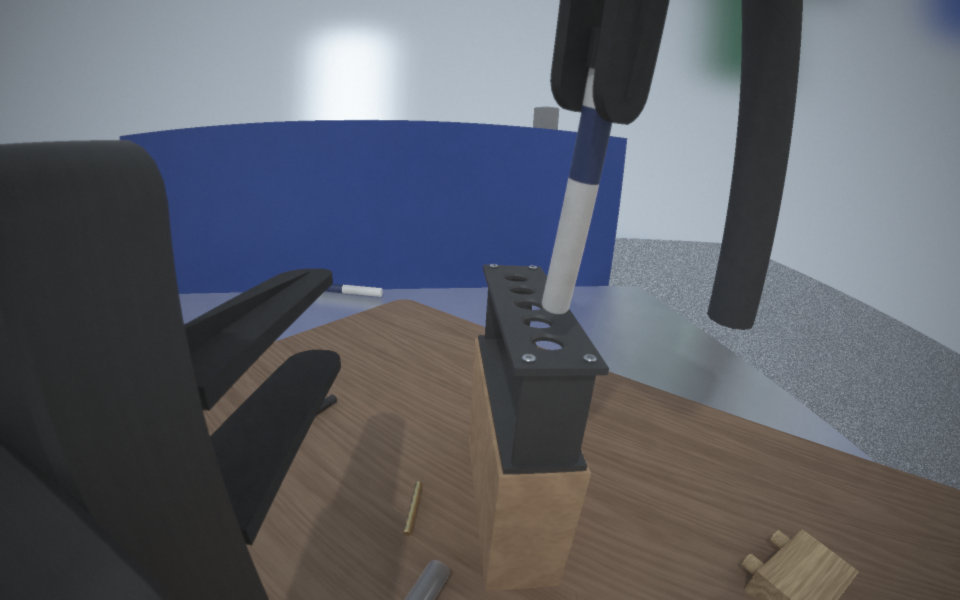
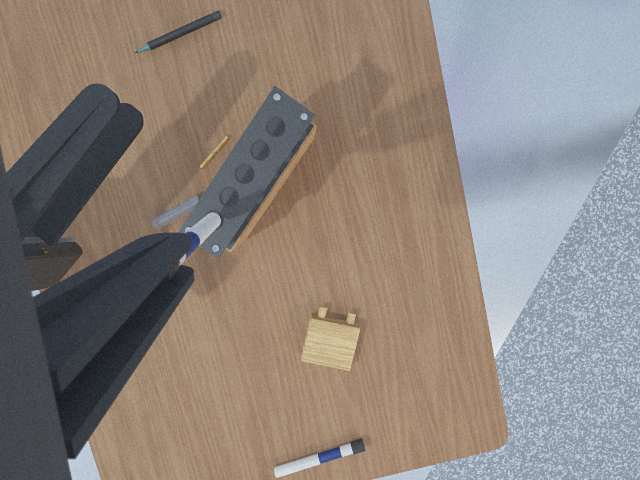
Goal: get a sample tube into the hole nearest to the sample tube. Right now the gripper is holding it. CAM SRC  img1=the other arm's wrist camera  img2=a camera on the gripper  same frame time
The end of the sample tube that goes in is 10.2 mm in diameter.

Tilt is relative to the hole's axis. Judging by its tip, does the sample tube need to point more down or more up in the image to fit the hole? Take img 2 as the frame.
down

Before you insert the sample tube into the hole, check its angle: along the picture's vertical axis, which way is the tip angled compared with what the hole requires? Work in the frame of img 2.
Up

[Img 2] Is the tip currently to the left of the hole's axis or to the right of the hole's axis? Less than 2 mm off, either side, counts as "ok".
Right

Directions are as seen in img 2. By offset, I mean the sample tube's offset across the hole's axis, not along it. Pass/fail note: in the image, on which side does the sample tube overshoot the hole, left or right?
Right

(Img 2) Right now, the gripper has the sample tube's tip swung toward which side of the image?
Right

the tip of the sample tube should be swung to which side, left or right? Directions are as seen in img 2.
left
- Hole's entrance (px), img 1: (547, 341)
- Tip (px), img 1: (554, 307)
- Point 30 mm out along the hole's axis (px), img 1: (557, 263)
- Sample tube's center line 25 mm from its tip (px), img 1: (569, 244)
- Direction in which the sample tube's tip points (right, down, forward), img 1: [-0.13, 0.86, 0.49]
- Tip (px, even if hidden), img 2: (213, 220)
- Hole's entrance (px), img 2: (213, 220)
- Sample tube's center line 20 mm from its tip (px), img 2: (205, 227)
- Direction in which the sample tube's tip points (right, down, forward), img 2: [0.00, -0.28, 0.96]
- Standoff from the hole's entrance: 13 mm
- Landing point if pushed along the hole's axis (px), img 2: (217, 218)
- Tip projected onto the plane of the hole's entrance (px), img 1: (550, 338)
